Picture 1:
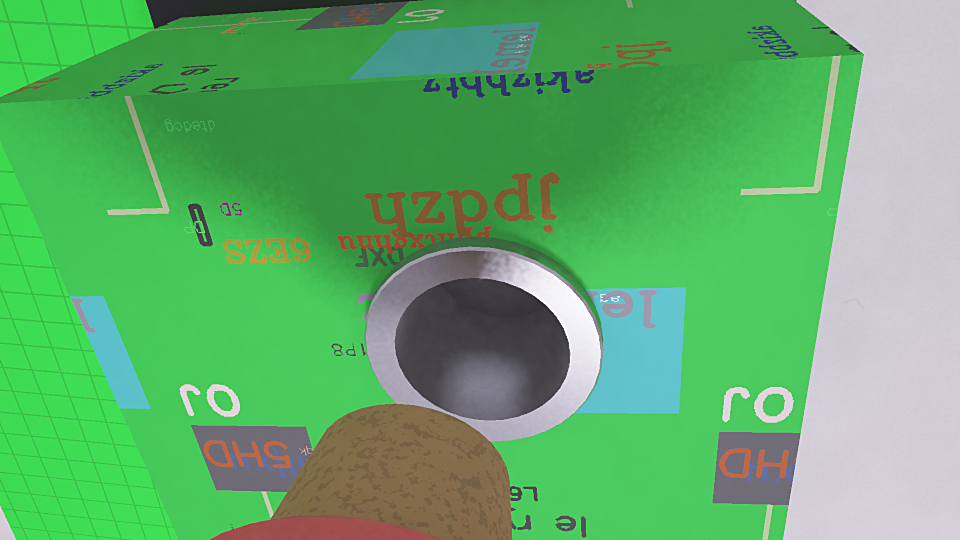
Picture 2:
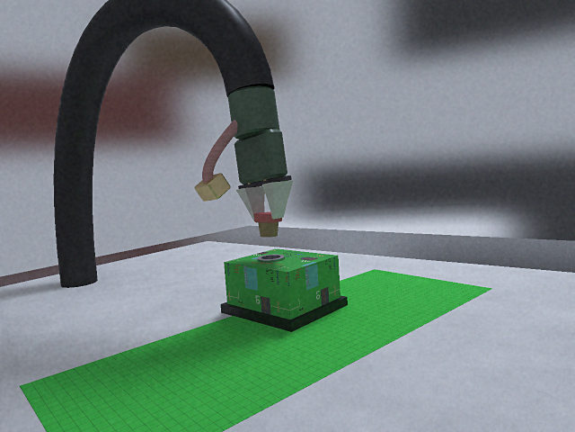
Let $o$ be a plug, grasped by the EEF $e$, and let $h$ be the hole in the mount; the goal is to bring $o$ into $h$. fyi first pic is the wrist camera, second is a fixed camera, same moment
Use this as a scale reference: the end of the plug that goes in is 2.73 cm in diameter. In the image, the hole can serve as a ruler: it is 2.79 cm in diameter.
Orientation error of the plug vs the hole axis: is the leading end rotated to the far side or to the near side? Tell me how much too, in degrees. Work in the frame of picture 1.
Near side, 3°

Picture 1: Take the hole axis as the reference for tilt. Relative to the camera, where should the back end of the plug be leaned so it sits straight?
Toward the camera

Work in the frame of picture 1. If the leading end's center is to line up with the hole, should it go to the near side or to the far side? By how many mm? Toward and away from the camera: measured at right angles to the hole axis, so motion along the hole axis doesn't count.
Far side, 3.7 mm

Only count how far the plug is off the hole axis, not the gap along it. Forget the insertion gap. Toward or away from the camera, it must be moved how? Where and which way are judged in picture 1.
Away from the camera
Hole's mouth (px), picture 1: [481, 353]
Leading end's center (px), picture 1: [412, 476]
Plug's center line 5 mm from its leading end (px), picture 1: [402, 510]
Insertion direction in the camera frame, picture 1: [0.11, -0.51, 0.85]
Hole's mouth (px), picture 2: [270, 257]
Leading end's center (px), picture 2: [268, 236]
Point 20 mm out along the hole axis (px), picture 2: [269, 242]
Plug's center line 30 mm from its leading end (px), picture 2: [268, 214]
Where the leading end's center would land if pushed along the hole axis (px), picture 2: [270, 258]
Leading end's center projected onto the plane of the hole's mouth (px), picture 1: [453, 327]
